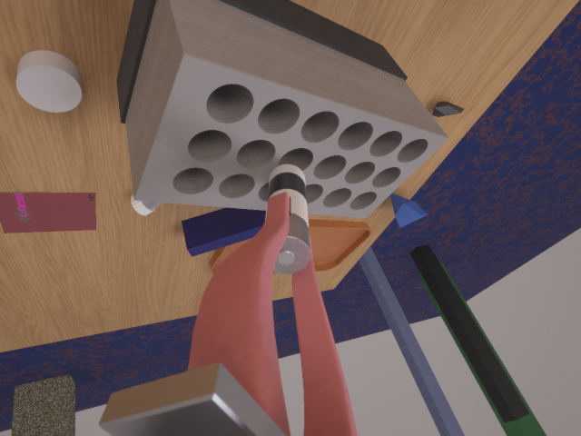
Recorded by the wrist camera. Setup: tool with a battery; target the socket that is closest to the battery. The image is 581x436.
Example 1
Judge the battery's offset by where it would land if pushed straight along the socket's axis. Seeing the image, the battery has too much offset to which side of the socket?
The left
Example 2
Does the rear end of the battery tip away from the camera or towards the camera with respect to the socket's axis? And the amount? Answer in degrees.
28° towards
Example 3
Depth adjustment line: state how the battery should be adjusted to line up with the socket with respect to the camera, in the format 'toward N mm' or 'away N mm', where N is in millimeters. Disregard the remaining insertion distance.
toward 2.7 mm
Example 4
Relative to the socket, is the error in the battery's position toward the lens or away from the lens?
Away from the lens
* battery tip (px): (287, 180)
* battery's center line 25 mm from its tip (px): (286, 202)
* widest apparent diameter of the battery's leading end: 36 px
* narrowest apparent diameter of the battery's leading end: 32 px
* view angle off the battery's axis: 28°
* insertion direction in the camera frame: [-0.31, -0.80, 0.51]
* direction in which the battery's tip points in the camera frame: [0.00, -0.55, 0.83]
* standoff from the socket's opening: 8.0 mm
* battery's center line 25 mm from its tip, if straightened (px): (301, 214)
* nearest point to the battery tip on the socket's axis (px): (300, 171)
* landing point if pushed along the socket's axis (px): (283, 170)
